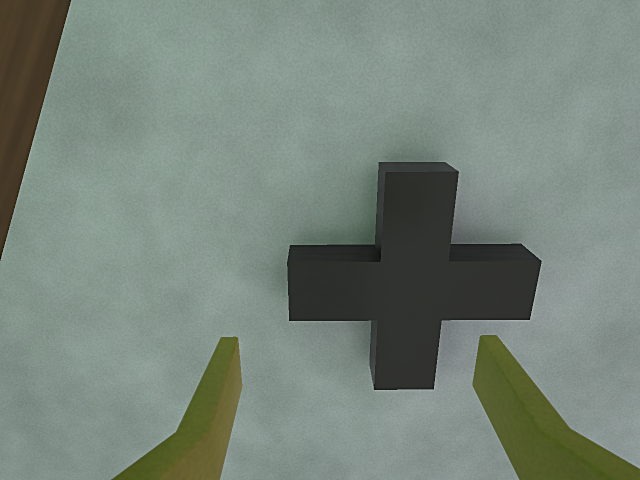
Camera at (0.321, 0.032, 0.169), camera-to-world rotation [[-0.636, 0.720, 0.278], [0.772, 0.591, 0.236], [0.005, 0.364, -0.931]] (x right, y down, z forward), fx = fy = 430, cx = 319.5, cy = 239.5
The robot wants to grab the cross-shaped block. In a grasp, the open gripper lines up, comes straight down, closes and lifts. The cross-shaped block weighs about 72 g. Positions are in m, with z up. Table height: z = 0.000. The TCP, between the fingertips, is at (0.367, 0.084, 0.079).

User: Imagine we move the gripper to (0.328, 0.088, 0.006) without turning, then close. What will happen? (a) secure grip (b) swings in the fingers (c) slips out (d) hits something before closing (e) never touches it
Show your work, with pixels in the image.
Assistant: Open fingertips: (341, 186) and (495, 185)
Their height above the table: 0.006 m
Way in: clear.
The fingers overlap it by 0.012 m from their tips.
Width at the pads: 0.025 m
Once gripped, the pads press on it head-on.
Weight: about 72 g
Center of mass: (407, 281), 0.040 m horizontally from the middle of where it's gripped
The pads can hold that.
Answer: a

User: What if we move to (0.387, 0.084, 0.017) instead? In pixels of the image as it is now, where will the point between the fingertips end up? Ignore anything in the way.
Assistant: (311, 296)

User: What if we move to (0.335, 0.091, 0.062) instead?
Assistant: (451, 265)
